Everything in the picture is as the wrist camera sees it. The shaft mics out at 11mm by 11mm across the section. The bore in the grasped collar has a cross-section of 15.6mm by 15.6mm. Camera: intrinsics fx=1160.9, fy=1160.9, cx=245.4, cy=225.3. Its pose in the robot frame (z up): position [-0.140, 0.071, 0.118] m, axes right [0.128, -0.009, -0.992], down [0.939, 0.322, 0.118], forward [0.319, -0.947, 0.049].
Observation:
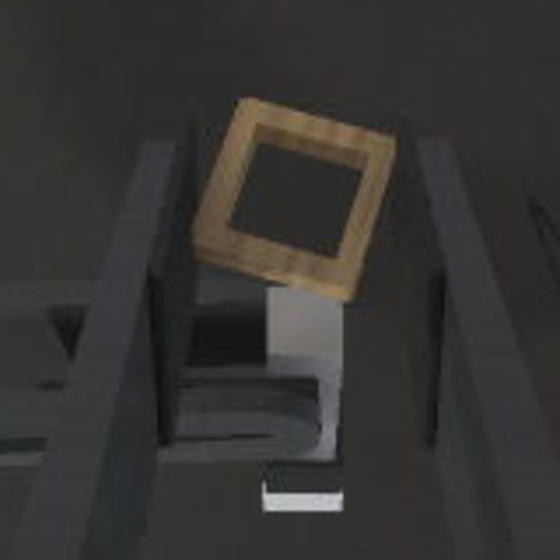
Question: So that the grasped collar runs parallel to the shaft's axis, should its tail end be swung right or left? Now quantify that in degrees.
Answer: 0 degrees
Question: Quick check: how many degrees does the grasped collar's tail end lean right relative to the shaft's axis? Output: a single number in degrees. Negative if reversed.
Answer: 0
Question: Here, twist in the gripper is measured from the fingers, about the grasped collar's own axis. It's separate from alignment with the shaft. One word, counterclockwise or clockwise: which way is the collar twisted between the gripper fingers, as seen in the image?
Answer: clockwise
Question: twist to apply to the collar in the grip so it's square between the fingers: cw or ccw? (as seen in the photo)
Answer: ccw
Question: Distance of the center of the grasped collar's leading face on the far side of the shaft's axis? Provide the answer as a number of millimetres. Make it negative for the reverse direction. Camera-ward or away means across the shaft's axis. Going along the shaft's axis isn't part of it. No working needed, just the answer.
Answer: 6
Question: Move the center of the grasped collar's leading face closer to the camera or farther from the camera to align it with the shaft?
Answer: Closer
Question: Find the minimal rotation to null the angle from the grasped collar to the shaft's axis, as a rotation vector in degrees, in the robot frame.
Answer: [-1, 0, 8]
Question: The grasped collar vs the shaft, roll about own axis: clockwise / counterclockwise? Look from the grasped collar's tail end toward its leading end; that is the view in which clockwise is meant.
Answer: Clockwise
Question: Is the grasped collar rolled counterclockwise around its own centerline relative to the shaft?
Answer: No
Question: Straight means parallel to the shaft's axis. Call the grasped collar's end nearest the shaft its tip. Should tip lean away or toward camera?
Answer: toward
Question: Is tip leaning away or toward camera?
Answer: away
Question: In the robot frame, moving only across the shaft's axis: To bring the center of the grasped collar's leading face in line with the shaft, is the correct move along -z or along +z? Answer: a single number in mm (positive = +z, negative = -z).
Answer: -1
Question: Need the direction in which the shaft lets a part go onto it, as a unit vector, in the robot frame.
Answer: [0.75, -0.66, 0.07]
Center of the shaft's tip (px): (305, 320)
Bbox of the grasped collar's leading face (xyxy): [190, 114, 397, 304]
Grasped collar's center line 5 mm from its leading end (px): (295, 191)
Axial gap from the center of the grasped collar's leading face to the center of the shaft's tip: 23 mm
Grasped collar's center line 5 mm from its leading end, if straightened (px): (295, 186)
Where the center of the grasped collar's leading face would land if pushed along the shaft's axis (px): (295, 285)
